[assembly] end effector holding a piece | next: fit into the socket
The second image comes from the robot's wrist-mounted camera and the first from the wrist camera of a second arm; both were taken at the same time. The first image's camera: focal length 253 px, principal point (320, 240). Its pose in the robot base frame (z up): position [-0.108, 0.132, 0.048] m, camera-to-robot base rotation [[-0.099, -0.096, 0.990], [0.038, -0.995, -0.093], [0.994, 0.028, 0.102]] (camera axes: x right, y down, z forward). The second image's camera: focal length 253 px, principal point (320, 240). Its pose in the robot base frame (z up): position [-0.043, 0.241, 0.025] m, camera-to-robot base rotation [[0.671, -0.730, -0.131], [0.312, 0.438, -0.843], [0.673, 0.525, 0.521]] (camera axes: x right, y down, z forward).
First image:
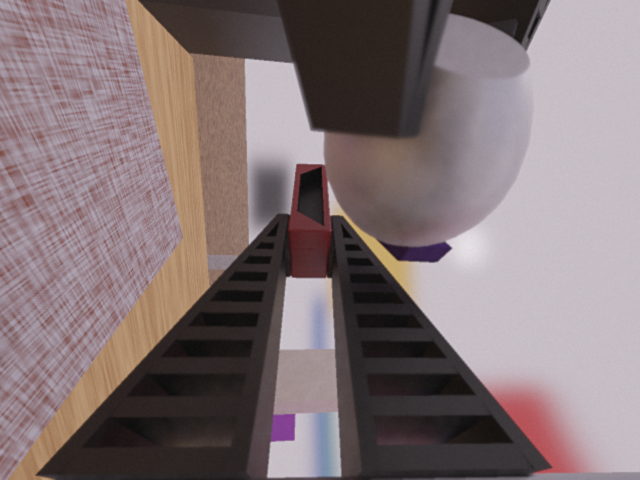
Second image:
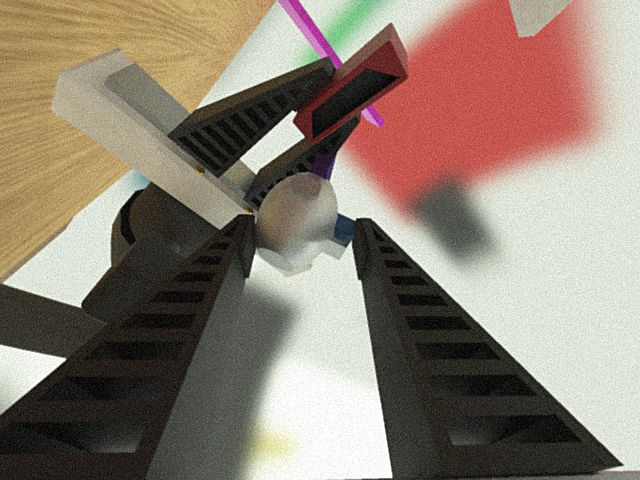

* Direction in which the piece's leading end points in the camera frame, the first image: [-0.05, 0.49, 0.87]
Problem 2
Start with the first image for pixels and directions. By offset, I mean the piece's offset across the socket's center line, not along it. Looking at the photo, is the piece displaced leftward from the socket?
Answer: No
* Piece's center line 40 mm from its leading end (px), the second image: (282, 248)
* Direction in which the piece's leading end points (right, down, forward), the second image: [0.41, -0.82, 0.40]
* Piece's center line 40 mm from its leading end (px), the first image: (439, 85)
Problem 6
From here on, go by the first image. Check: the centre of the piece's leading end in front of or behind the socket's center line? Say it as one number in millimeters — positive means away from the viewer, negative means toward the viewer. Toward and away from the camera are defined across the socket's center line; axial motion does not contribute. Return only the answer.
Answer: -22.2
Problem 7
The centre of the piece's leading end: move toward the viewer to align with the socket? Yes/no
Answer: No
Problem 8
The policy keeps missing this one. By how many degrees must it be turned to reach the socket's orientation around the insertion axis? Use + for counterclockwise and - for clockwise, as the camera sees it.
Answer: -38°
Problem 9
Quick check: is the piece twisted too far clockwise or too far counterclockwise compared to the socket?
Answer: counterclockwise
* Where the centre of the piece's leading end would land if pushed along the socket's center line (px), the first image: (373, 237)
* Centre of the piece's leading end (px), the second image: (323, 176)
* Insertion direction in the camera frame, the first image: [-0.04, 0.73, 0.68]
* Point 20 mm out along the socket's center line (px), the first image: (312, 137)
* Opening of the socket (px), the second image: (344, 102)
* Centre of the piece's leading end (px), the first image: (376, 225)
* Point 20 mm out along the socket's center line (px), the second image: (335, 129)
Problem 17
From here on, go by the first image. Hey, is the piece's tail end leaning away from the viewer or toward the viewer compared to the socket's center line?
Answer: Toward
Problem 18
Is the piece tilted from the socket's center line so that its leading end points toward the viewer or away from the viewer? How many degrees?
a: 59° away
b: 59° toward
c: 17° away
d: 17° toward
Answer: c
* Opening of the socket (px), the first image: (310, 191)
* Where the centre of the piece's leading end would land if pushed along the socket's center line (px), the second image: (325, 169)
